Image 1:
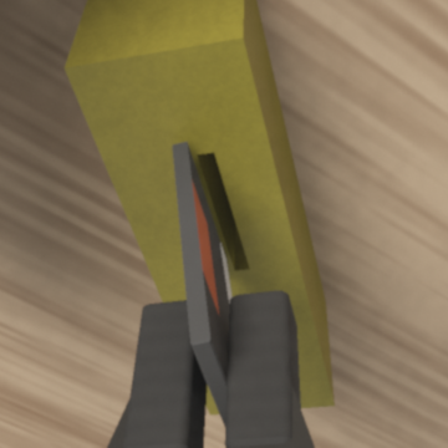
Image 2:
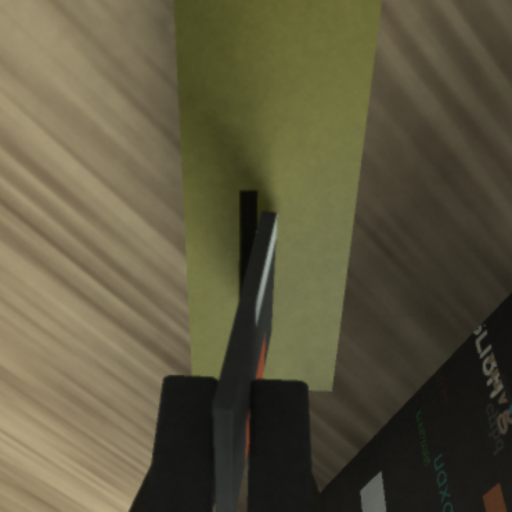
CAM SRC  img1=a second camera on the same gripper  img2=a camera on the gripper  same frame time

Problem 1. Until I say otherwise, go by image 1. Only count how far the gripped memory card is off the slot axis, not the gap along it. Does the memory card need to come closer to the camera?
No.

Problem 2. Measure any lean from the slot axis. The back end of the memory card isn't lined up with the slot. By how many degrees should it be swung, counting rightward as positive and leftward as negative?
-8°

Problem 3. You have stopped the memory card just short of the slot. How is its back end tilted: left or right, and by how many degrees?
Right, 8°

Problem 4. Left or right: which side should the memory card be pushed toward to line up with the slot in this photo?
right

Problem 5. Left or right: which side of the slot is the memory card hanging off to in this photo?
left

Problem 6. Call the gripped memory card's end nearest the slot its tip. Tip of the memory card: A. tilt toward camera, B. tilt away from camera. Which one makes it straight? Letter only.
A
